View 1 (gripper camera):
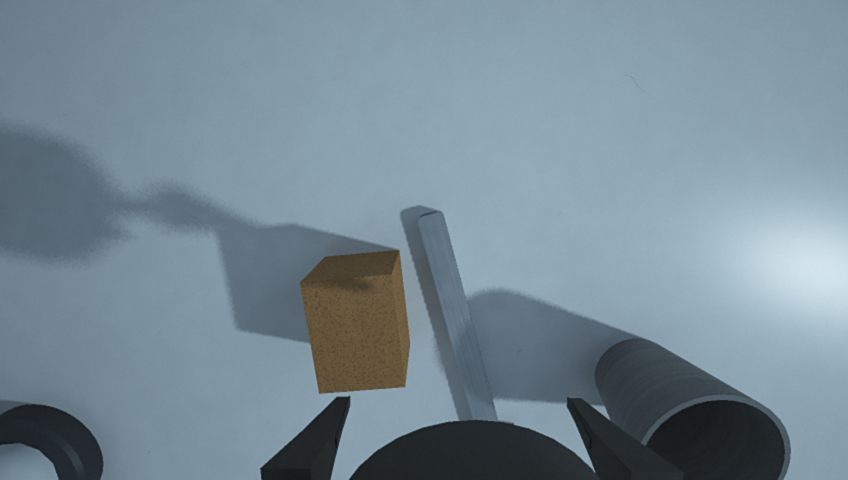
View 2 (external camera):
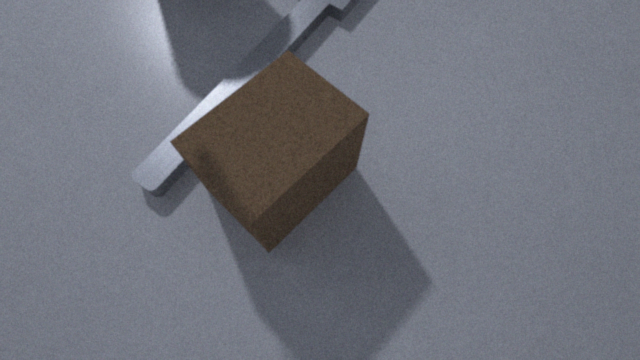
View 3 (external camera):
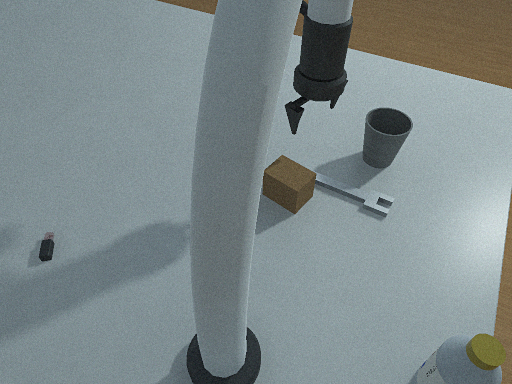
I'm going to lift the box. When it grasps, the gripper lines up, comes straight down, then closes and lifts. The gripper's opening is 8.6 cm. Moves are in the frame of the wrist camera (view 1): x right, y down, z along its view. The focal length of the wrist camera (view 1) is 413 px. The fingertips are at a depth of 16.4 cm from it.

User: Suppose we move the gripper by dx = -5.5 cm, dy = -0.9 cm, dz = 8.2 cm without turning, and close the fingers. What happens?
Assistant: It's held firmly, and lifts cleanly.
